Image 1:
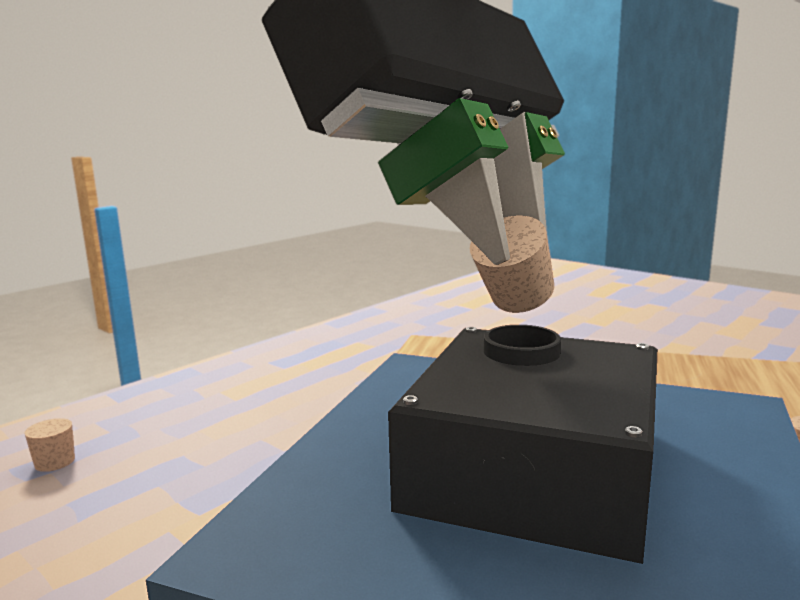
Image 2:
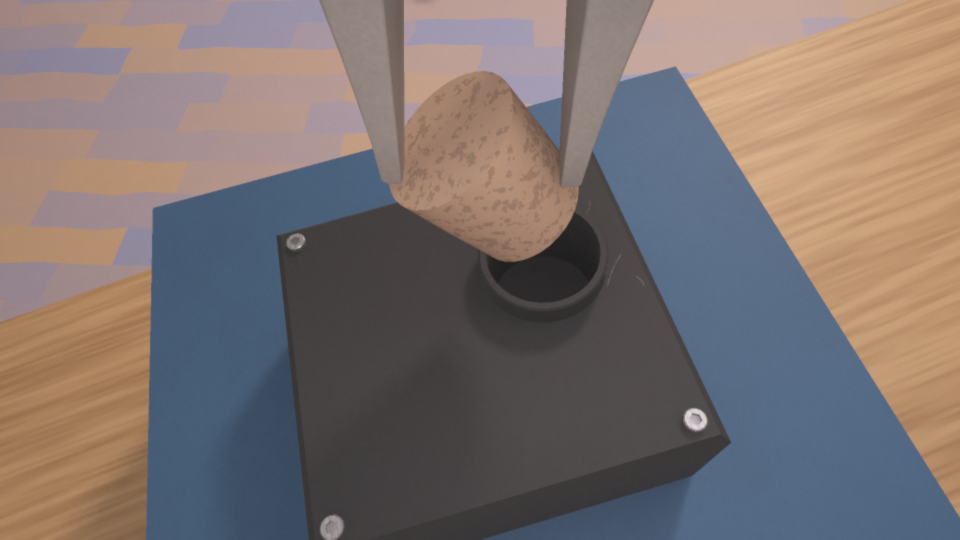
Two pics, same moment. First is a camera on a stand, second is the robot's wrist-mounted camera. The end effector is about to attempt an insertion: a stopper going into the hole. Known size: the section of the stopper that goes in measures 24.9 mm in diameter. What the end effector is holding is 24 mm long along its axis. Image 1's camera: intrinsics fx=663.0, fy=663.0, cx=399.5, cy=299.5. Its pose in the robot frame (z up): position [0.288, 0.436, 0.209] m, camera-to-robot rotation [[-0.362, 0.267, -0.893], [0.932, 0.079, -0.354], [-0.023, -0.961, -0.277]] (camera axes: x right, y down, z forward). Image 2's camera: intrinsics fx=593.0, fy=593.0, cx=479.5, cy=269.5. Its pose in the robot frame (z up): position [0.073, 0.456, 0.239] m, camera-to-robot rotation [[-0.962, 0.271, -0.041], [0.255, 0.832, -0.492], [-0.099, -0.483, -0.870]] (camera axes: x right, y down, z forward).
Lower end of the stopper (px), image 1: (522, 289)
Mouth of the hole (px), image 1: (522, 336)
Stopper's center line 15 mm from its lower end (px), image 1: (513, 259)
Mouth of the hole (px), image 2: (542, 251)
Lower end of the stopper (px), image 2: (525, 207)
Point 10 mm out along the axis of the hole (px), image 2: (542, 226)
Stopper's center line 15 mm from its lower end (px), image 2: (478, 166)
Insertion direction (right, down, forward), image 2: [0.10, 0.48, 0.87]
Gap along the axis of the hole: 18.8 mm
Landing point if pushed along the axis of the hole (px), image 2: (528, 256)
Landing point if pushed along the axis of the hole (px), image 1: (521, 338)
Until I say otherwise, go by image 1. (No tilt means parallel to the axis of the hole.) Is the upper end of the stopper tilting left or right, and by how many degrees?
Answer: Left, 14 degrees
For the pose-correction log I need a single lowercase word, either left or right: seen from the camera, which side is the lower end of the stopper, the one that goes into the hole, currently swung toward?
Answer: right
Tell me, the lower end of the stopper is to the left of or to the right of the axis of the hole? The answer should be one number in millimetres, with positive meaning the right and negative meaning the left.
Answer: -0.4
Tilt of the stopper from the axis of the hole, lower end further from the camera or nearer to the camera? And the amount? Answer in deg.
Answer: 28 degrees further
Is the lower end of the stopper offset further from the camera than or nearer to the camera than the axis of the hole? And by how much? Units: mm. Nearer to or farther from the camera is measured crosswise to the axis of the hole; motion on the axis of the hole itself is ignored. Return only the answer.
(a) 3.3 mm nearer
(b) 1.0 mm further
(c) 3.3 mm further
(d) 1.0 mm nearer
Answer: a
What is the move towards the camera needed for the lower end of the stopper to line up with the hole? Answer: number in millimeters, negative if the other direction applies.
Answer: -3.3
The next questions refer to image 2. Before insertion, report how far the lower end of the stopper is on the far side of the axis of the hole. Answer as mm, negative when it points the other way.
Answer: -1.2
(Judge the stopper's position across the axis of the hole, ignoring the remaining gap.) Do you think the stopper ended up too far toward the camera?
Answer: Yes
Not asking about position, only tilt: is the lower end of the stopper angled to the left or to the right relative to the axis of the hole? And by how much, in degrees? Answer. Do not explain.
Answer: 31 degrees right
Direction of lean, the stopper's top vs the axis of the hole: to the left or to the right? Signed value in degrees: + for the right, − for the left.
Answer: -31
